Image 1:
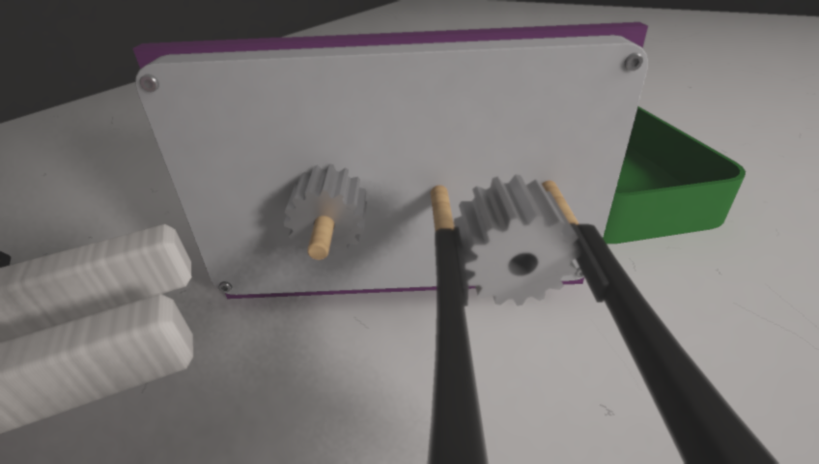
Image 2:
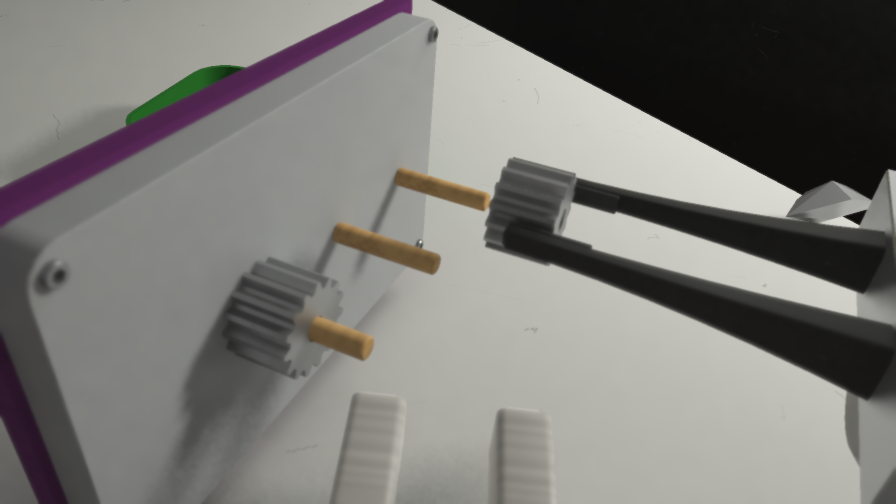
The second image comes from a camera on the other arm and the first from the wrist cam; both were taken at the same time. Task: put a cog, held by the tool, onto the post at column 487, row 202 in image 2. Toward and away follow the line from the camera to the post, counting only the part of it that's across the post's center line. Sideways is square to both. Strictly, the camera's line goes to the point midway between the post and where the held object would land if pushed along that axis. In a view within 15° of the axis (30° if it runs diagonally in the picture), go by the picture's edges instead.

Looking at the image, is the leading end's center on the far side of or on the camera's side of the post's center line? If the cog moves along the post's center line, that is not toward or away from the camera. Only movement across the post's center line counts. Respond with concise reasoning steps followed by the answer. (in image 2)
Image 2: leading end at (500, 202), post at (487, 202)
Image 1: leading end at (504, 219), post at (576, 241)
Let g be the gap along the axis, d the offset away from image 2's camera, and s the offset downward in image 2
s ≈ -1.1 mm
In image 2 it looks 3.5 mm out along the axis: 0.97 g + 0.26 d = 3.5
In image 1 it looks -13.3 mm out along the axis: 0.67 g + 0.66 d + 0.33 s = -13.3
Solving: g = 12.2 mm, d = -32.0 mm
Final answer: camera's side
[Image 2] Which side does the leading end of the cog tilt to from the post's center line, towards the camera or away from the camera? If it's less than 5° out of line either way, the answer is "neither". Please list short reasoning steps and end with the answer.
If it were straight, the cog would be seen about 76° from end-on
It's seen about 78° from end-on
Its back end leans 78 - 76 = 2° away from the camera, so its leading end points towards the camera
Final answer: neither
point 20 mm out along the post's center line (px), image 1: (600, 285)
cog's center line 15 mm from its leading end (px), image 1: (519, 255)
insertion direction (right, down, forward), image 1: [-0.02, -0.58, 0.81]
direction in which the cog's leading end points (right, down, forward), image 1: [-0.06, -0.59, 0.81]
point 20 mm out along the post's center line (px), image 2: (544, 219)
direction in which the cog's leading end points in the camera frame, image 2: [-0.92, -0.29, 0.25]
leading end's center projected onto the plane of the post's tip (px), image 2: (461, 191)
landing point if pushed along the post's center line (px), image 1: (496, 195)
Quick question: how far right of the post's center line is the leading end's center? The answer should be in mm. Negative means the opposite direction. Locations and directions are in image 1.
-15.7
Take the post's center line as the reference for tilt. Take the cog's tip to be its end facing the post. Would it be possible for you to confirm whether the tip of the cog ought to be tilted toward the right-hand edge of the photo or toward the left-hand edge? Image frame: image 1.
It ought to be tilted toward the right-hand edge.
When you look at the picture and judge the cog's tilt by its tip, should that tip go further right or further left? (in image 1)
The tip should go further right.
